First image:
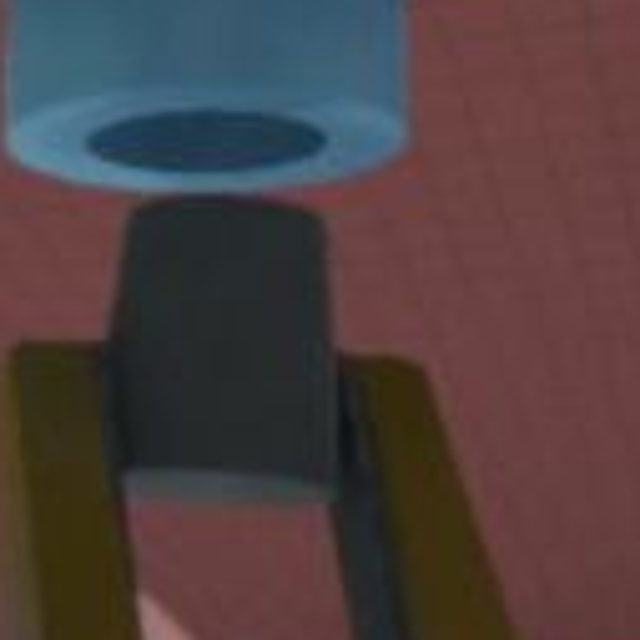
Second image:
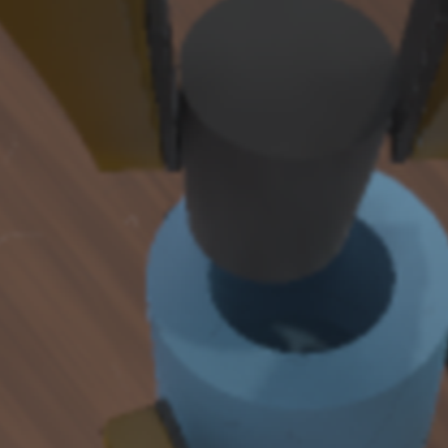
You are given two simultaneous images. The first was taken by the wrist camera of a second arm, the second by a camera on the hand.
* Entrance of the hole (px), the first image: (205, 144)
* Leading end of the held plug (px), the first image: (226, 223)
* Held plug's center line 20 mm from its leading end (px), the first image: (215, 448)
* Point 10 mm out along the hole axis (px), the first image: (207, 258)
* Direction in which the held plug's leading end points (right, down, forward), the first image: [0.06, -0.96, 0.26]
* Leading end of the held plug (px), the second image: (268, 214)
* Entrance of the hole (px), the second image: (301, 275)
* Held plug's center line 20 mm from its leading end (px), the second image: (286, 93)
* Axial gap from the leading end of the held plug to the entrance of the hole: 5.9 mm
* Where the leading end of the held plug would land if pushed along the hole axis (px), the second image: (267, 246)
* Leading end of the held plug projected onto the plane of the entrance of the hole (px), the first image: (225, 159)
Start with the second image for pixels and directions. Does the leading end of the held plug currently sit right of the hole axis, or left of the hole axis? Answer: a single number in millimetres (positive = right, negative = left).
-3.8
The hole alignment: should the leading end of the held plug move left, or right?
Right
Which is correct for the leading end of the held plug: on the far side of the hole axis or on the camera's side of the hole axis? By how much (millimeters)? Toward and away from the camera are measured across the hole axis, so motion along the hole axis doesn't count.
Far side, 3.9 mm
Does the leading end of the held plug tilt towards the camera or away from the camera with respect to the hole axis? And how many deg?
Away, 2°
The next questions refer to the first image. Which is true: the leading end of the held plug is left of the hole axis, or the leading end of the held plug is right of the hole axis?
Right
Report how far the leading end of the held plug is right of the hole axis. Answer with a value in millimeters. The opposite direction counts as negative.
1.7
